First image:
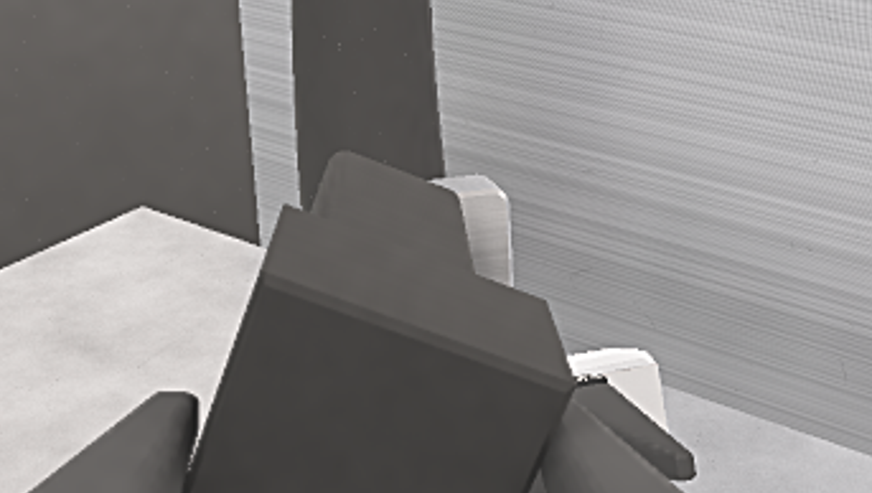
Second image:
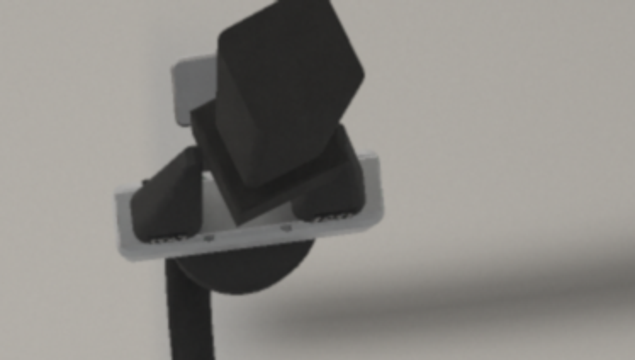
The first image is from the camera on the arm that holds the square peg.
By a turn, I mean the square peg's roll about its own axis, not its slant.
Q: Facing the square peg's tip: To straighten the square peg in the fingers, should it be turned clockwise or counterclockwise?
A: Clockwise
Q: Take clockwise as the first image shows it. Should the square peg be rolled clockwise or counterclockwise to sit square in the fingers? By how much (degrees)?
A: Counterclockwise, 19 degrees
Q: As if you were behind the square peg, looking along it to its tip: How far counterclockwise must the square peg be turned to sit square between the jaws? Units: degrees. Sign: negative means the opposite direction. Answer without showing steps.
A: 19
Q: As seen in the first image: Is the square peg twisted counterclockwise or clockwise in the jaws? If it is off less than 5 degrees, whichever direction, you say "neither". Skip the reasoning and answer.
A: Clockwise
